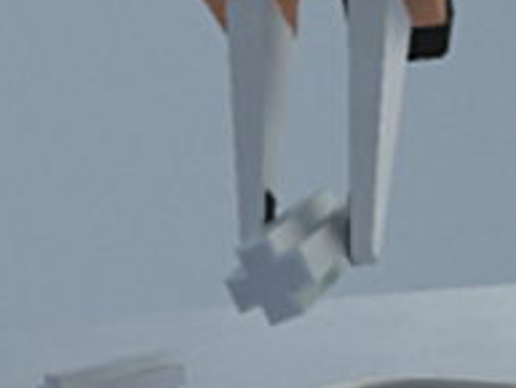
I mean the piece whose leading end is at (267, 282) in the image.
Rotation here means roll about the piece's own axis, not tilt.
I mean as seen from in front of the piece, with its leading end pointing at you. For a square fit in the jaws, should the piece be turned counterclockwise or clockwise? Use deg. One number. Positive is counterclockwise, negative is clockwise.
-21
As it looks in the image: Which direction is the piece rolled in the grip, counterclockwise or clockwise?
counterclockwise
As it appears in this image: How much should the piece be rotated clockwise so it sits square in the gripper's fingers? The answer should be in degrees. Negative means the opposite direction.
21
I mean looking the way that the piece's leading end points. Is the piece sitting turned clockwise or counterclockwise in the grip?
clockwise
